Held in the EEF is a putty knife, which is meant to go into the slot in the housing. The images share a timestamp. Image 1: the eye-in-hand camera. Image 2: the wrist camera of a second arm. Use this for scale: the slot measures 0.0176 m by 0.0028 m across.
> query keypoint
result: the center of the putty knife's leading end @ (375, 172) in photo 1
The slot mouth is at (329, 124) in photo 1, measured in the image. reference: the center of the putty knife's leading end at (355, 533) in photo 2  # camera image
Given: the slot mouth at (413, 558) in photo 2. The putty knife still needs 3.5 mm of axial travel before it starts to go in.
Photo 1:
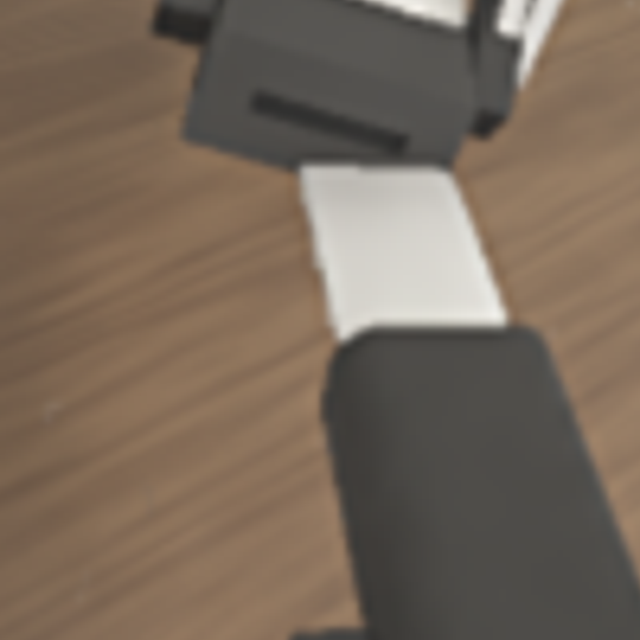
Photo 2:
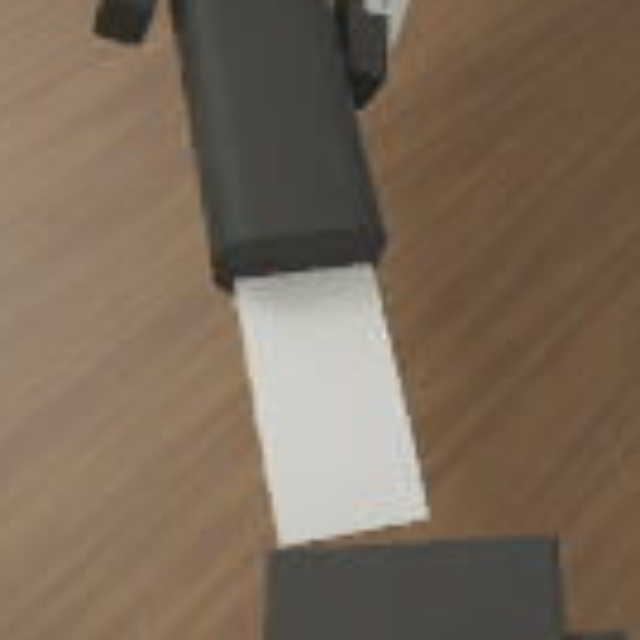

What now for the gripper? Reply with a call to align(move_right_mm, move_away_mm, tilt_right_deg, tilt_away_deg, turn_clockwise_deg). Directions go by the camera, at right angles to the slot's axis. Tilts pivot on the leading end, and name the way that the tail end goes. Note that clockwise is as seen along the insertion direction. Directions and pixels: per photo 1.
align(-5.1, -3.8, -10, -4, 10)
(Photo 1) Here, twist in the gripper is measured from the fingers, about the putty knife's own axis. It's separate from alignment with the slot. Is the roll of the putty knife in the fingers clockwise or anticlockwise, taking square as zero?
Clockwise
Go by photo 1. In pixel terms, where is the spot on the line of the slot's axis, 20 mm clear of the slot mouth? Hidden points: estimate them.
(322, 222)
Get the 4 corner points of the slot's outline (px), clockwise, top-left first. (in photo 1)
(255, 89), (410, 136), (401, 157), (247, 111)
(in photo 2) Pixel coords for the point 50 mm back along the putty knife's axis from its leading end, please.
(279, 154)
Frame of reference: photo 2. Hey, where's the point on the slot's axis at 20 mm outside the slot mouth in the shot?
(406, 381)
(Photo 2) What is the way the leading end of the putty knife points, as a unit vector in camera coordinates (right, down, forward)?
[0.26, 0.85, -0.45]
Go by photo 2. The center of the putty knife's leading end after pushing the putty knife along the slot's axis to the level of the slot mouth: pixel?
(356, 566)
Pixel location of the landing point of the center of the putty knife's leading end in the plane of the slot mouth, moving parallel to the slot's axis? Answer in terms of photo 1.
(375, 155)
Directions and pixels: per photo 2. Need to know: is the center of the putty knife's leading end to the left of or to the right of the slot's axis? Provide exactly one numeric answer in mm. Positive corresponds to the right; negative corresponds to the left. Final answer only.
-6
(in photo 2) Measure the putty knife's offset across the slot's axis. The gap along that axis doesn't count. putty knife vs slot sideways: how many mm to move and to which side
6 mm, right
